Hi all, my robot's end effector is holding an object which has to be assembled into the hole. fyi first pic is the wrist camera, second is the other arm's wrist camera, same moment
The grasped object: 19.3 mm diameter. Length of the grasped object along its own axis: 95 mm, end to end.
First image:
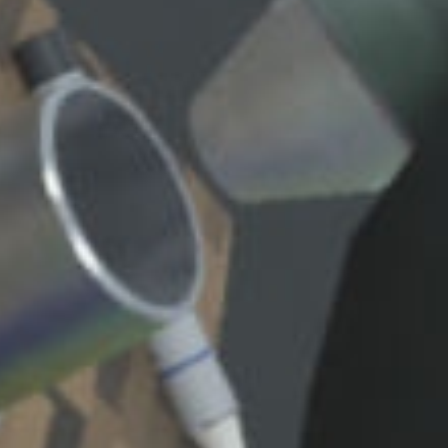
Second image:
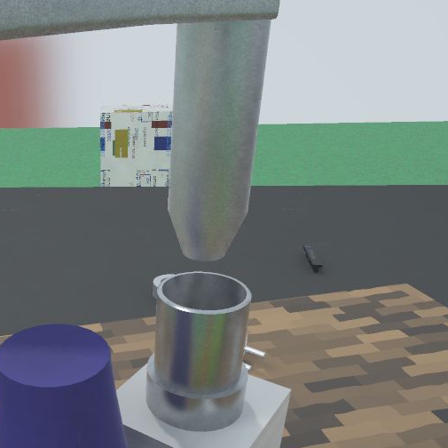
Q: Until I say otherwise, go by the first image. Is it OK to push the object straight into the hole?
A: Yes. It's lined up and straight, so push it straight in.
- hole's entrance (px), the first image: (128, 195)
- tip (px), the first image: (223, 149)
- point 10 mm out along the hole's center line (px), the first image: (217, 148)
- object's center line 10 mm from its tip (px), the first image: (315, 100)
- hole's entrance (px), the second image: (203, 290)
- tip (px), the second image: (203, 253)
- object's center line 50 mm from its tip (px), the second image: (222, 35)
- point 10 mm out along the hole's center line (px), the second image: (206, 255)
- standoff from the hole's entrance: 10.9 mm
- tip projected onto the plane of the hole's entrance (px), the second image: (200, 290)
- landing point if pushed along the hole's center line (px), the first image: (125, 200)
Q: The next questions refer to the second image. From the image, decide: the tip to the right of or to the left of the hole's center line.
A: left
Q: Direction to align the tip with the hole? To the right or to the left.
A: right
